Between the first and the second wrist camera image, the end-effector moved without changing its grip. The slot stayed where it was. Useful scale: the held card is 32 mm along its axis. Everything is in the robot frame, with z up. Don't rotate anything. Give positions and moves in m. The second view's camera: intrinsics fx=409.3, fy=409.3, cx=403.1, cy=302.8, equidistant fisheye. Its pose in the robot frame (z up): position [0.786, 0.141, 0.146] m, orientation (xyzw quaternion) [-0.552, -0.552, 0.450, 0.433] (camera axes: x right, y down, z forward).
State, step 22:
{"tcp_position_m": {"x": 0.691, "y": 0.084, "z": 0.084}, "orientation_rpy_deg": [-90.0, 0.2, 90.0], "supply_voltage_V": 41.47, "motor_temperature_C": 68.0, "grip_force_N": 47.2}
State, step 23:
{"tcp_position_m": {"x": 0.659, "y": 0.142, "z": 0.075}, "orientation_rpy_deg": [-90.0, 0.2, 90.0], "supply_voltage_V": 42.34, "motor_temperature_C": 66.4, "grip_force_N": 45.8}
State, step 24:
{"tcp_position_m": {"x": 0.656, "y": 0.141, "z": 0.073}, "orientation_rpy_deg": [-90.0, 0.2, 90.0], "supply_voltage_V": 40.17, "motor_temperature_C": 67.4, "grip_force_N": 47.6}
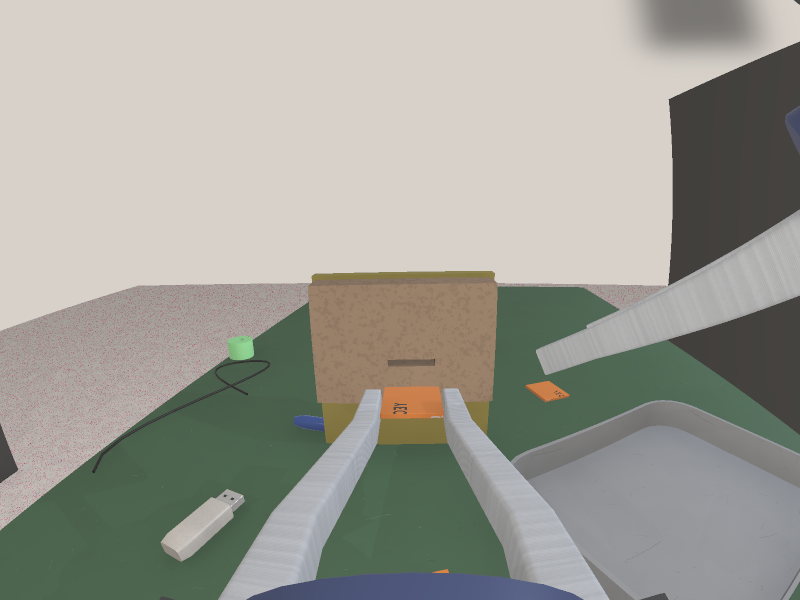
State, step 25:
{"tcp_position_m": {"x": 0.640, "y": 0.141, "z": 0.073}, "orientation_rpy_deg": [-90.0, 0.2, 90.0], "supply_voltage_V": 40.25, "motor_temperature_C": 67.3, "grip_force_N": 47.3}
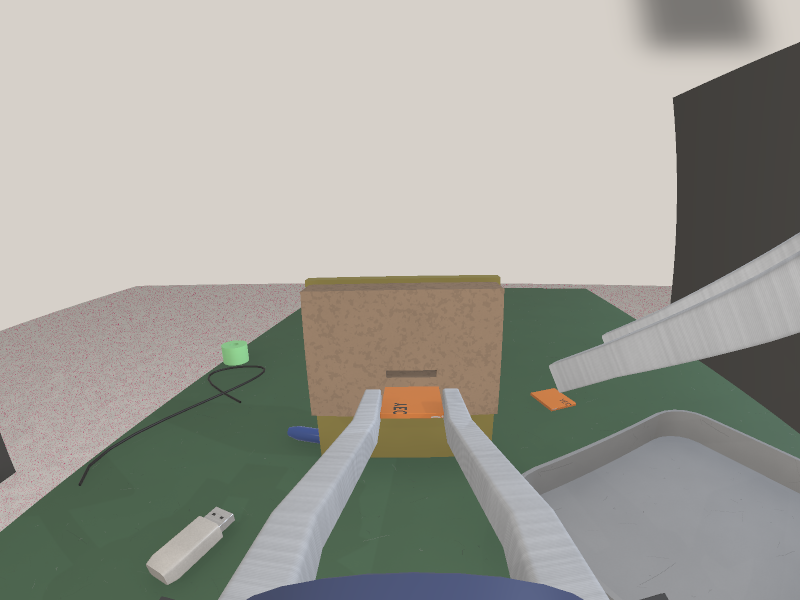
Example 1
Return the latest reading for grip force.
47.3 N
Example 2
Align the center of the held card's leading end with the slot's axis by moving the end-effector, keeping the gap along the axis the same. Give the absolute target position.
{"x": 0.640, "y": 0.141, "z": 0.069}
